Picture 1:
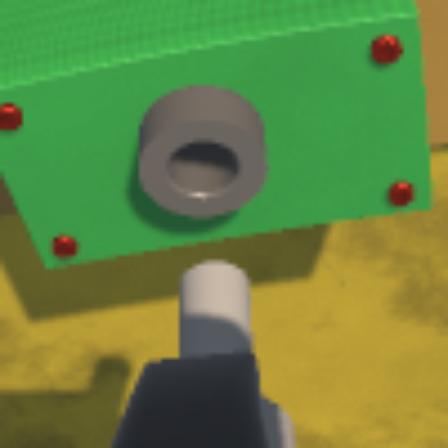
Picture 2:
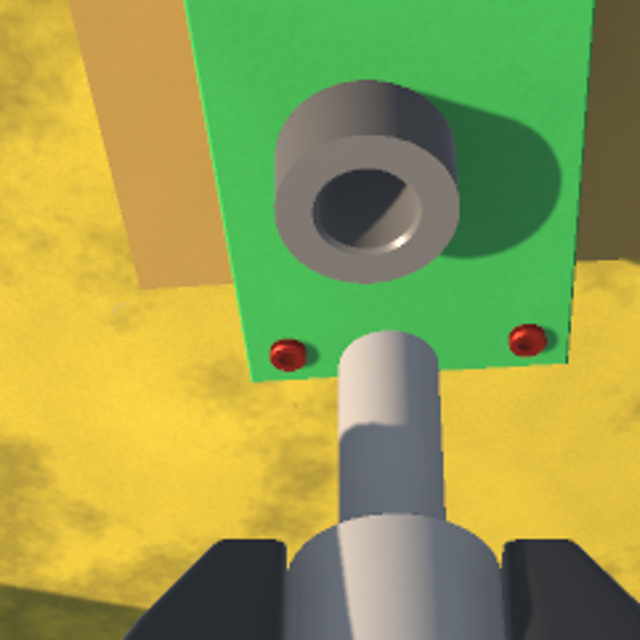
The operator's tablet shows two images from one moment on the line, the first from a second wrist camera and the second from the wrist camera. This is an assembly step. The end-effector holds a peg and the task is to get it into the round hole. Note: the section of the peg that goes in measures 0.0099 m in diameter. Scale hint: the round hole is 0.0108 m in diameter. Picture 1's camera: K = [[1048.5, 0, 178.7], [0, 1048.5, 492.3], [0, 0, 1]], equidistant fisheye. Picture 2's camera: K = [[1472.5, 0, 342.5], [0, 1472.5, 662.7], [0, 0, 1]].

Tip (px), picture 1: (214, 286)
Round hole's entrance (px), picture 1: (203, 170)
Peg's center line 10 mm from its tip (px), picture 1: (215, 339)
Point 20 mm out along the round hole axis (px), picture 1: (206, 260)
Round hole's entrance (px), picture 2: (366, 213)
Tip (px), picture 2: (388, 366)
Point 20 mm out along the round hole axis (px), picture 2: (370, 346)
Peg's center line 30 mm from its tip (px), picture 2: (394, 616)
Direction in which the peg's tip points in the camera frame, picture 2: [0.00, -0.84, 0.54]
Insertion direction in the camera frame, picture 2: [-0.01, -0.84, 0.54]
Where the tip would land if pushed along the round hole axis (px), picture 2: (382, 206)
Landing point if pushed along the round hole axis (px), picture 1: (209, 177)

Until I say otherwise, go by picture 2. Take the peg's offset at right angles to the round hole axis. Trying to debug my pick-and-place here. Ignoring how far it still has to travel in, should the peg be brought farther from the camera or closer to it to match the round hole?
Farther

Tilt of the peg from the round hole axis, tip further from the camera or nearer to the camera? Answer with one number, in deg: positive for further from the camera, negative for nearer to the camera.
0
